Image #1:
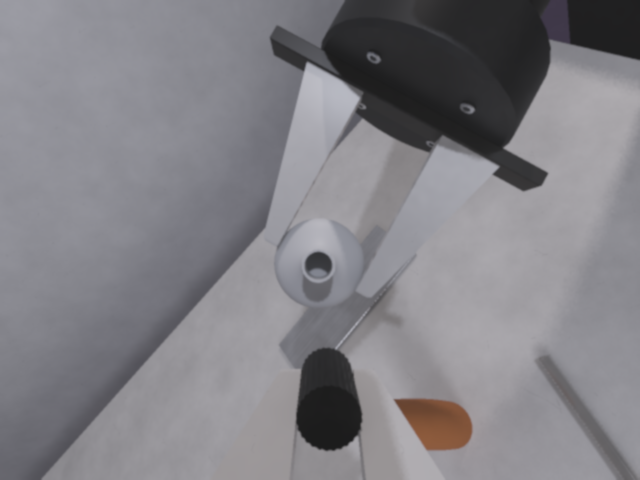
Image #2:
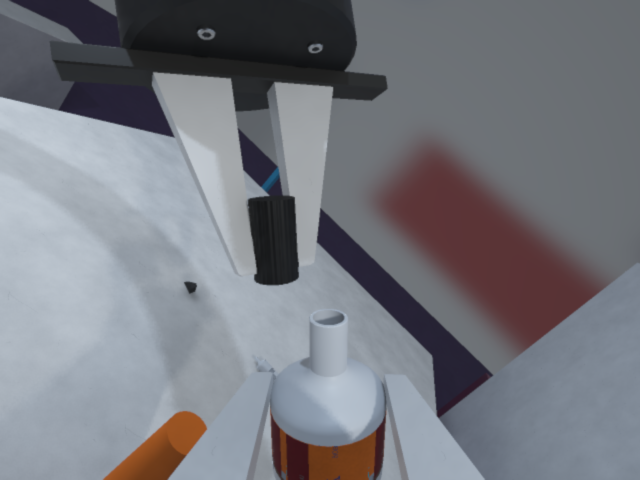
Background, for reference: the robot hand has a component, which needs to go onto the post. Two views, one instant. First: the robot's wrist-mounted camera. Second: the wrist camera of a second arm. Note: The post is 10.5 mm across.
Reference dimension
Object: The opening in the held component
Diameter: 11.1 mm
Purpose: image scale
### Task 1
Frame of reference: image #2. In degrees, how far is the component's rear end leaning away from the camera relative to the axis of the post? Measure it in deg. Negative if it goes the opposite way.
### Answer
+3
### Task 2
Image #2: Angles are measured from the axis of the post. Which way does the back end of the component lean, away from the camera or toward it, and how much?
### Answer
Away from the camera, 3 degrees.
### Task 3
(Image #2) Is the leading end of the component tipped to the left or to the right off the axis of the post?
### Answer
Right
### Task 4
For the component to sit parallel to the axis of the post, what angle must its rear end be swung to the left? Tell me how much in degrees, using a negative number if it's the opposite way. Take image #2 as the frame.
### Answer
-2
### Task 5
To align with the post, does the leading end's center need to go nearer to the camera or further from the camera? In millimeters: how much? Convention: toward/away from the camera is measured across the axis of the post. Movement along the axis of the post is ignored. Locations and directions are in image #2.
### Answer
28.2 mm nearer
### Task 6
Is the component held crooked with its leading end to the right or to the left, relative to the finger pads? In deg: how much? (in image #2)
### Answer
1 degree right
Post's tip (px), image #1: [318, 265]
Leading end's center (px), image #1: [326, 372]
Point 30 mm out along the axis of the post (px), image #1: [316, 270]
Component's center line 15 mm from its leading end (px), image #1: [327, 394]
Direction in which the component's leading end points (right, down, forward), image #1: [0.00, -0.02, 1.00]
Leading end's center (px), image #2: [276, 277]
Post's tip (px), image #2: [328, 317]
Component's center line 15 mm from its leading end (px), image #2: [273, 235]
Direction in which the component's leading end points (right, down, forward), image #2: [0.04, 0.97, 0.23]
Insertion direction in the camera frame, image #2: [0.00, 0.96, 0.27]
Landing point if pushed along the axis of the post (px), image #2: [276, 279]
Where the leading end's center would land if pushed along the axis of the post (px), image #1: [326, 371]
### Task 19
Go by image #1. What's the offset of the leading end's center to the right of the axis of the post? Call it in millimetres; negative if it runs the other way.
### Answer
+2.5
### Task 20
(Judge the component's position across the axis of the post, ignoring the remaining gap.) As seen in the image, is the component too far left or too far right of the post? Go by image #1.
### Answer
Too far right
